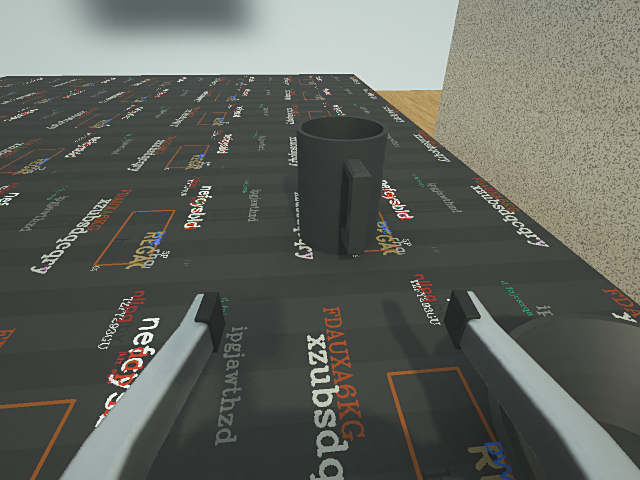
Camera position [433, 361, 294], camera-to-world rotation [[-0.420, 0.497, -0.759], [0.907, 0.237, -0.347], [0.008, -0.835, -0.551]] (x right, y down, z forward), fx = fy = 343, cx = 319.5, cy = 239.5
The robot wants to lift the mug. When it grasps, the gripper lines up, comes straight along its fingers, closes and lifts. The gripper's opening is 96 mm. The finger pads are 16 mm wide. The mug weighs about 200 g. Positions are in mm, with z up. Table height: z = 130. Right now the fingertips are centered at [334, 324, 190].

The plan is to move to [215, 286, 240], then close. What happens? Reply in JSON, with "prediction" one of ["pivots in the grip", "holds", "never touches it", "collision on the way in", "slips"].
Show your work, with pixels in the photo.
Open fingertips: [281, 113] and [429, 114]
Their height above the table: 110 mm
Way in: clear.
Between the pads: nothing. They close 9 mm to the side of it.
Answer: {"prediction": "never touches it"}
